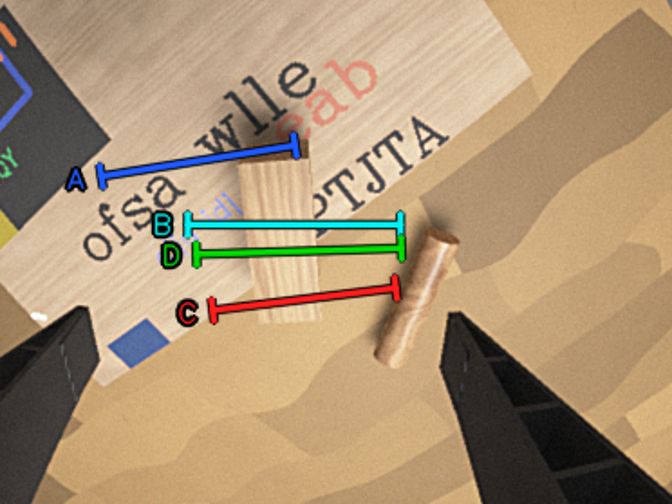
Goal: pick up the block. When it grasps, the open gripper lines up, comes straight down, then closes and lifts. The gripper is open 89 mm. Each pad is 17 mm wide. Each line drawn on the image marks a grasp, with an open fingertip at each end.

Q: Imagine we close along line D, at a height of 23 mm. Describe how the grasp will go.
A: It's held firmly, and lifts cleanly.
